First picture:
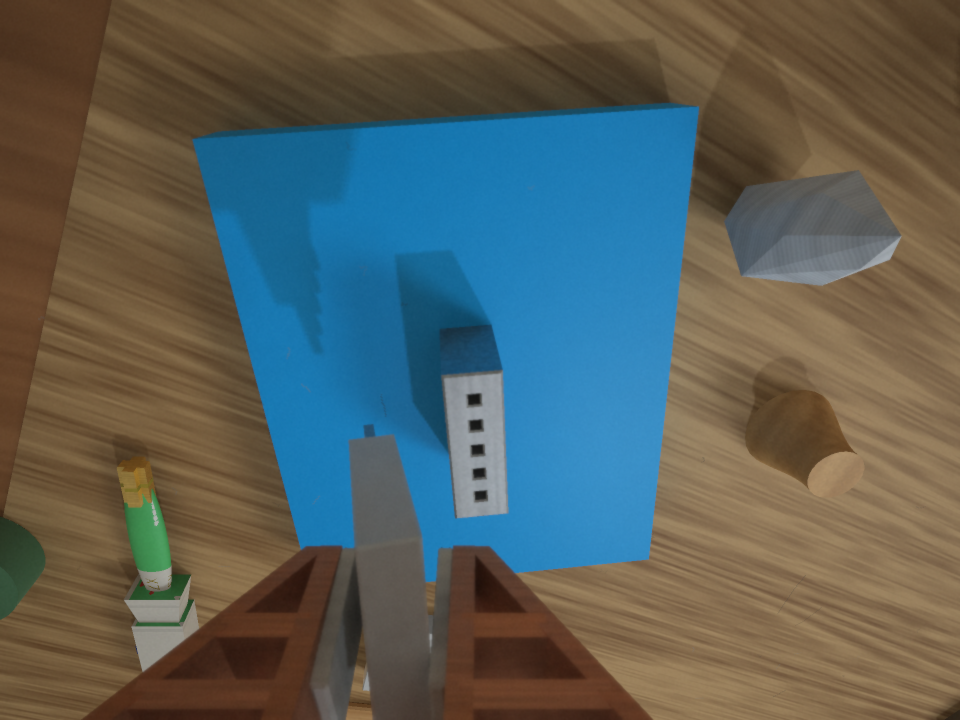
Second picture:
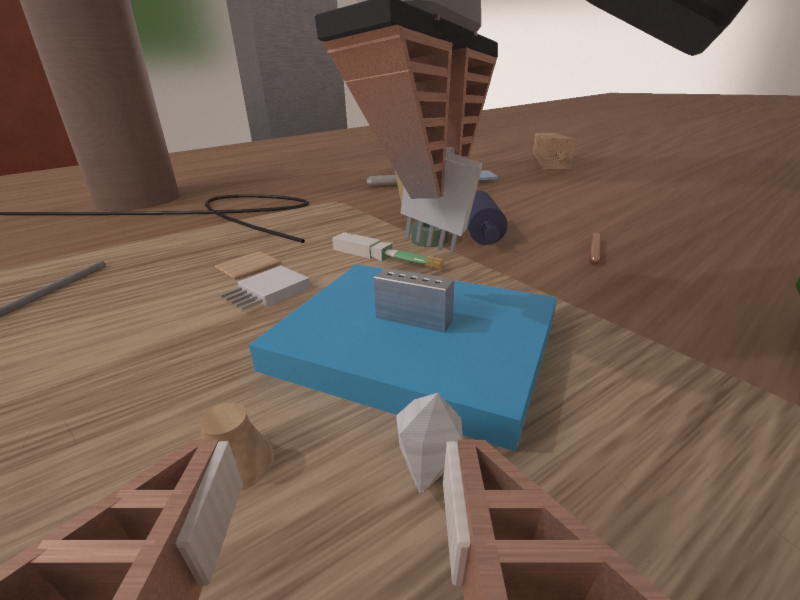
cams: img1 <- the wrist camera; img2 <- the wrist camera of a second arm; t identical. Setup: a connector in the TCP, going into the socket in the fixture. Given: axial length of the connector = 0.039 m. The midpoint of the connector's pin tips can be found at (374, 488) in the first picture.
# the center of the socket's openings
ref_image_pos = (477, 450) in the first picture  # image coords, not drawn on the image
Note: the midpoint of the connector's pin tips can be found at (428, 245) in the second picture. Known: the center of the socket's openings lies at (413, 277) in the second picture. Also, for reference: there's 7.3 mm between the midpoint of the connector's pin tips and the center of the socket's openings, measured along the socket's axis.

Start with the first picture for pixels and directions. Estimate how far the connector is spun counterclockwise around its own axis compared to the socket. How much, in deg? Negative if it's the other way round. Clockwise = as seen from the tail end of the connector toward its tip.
-3
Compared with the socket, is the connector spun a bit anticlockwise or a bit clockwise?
clockwise
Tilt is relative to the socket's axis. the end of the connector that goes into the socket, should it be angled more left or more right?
right
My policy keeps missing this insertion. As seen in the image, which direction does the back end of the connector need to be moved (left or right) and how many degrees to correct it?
Left, 9 degrees
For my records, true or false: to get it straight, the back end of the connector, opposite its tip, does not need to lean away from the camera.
False
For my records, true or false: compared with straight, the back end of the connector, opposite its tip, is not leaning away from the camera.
True
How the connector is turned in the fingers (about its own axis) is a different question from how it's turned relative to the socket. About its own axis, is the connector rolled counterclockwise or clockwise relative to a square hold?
Counterclockwise
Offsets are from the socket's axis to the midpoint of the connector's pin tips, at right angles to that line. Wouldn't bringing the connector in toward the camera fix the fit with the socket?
Yes
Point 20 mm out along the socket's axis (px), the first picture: (488, 533)
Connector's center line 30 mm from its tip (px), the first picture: (391, 605)
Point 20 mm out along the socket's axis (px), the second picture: (412, 228)
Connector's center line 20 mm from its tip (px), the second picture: (436, 202)
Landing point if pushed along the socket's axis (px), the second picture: (428, 261)
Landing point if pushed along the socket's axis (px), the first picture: (377, 461)
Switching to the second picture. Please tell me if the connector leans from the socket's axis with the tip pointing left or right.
Left
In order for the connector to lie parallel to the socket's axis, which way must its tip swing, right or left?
Right
